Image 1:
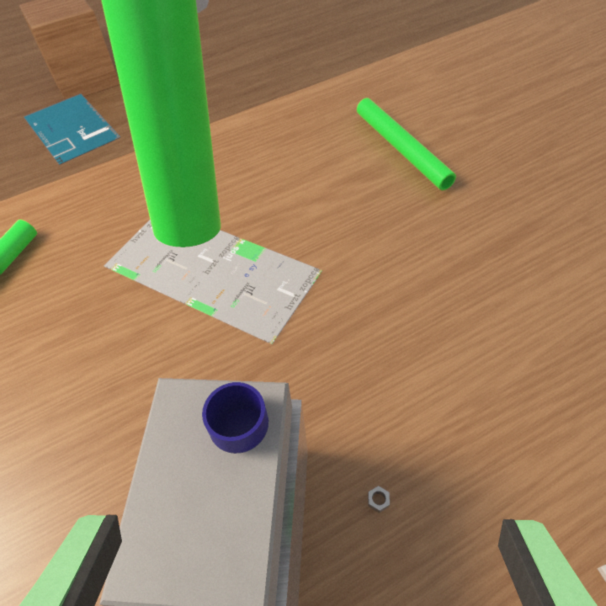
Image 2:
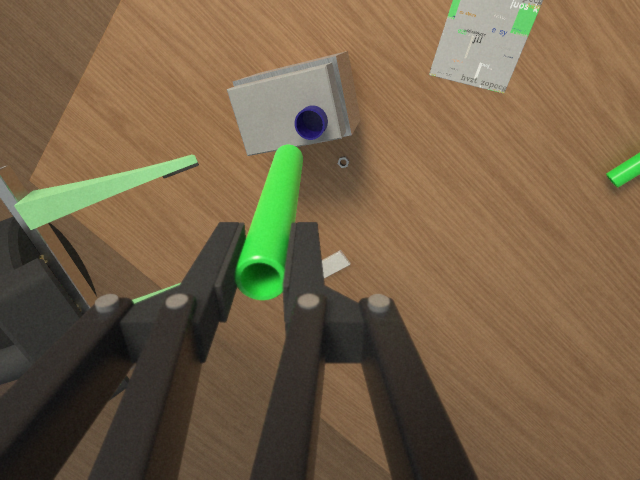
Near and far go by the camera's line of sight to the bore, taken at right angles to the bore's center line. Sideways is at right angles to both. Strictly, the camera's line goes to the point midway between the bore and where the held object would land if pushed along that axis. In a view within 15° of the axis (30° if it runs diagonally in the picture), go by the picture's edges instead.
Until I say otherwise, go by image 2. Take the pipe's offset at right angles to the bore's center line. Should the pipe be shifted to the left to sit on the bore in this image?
Yes
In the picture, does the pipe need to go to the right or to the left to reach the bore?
It needs to go to the left.
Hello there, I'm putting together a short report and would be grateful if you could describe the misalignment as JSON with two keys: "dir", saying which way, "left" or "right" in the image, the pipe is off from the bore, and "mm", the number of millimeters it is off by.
{"dir": "right", "mm": 7.6}
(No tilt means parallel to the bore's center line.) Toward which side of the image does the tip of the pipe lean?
Left
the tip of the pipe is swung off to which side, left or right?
left
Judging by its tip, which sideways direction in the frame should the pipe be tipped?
Right
